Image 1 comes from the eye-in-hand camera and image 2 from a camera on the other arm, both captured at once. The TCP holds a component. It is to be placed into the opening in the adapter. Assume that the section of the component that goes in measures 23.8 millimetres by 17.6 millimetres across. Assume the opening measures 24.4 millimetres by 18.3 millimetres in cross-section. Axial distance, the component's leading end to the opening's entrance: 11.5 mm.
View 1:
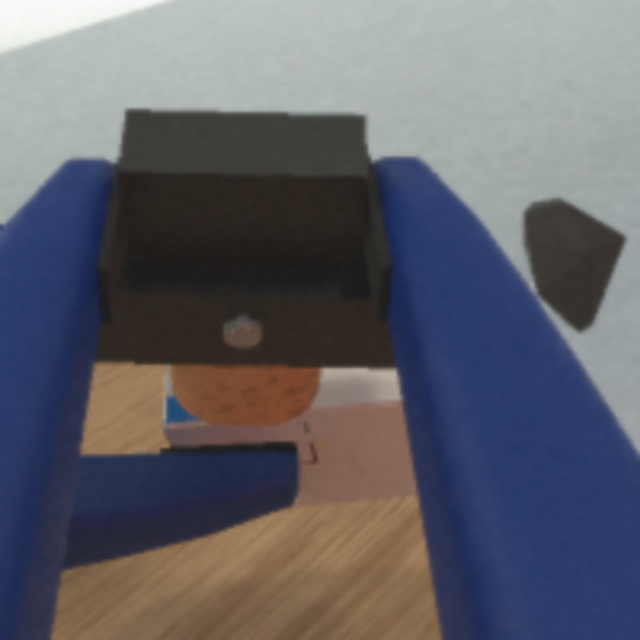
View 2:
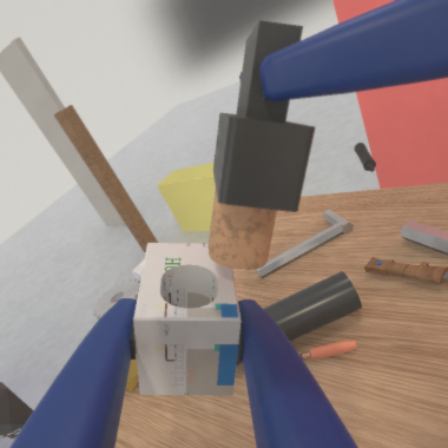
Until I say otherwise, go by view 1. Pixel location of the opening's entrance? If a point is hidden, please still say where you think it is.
(261, 340)
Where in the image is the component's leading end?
(245, 376)
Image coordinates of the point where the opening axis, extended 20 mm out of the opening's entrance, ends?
(239, 271)
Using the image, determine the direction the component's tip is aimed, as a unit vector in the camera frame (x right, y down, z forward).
[-0.02, 0.65, 0.76]
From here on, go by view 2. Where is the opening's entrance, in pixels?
(189, 284)
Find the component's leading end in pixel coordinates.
(236, 255)
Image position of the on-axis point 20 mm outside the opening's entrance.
(189, 228)
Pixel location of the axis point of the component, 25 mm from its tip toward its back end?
(249, 171)
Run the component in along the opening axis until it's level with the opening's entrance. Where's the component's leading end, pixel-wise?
(233, 286)
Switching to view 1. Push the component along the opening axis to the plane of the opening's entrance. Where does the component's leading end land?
(258, 413)
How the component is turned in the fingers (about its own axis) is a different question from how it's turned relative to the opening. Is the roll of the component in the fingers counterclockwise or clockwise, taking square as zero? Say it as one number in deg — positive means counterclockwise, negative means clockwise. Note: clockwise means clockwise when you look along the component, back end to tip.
-2.1
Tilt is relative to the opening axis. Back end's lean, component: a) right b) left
a
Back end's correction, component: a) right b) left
b
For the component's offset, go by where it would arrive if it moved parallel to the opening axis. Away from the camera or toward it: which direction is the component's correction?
Away from the camera.
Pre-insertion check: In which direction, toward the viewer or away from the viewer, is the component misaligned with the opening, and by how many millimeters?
Toward the viewer, 14 mm
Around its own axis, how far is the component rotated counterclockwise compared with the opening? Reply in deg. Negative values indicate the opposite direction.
-2.1
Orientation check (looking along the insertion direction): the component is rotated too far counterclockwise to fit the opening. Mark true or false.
False
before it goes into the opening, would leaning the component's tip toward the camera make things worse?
no
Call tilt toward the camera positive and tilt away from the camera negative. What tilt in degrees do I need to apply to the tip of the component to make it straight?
+7.6°
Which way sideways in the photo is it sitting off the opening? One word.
left
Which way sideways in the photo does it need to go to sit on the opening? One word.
right
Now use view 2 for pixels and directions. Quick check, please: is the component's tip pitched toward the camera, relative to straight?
Yes
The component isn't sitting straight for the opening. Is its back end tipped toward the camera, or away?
Away
